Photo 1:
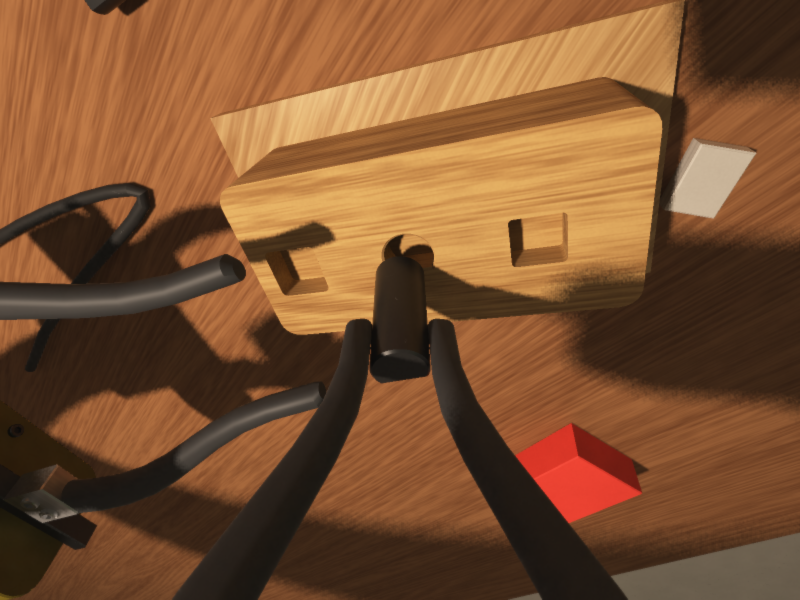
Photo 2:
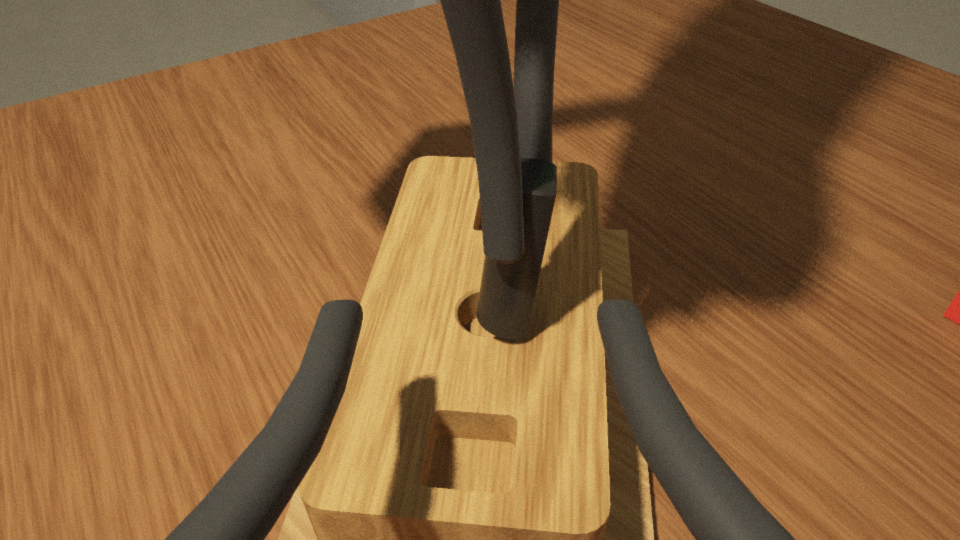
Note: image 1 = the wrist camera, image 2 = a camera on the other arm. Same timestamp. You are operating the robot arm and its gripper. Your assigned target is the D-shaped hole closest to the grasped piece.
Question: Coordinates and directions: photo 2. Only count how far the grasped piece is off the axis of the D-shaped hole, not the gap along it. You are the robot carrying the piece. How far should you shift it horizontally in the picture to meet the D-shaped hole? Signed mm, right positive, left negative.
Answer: -4.4 mm

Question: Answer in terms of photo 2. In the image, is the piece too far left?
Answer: No

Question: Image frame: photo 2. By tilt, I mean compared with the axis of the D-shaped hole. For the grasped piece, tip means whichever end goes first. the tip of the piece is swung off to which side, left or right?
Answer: left

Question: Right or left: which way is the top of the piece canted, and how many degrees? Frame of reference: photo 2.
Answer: Right, 8 degrees

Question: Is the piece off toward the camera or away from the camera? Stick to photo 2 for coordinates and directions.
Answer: toward the camera

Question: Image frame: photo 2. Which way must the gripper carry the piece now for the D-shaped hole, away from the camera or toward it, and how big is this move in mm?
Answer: Away from the camera, 4.1 mm.

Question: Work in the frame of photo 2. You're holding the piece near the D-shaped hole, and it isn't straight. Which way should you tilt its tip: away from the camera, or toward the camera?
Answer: away
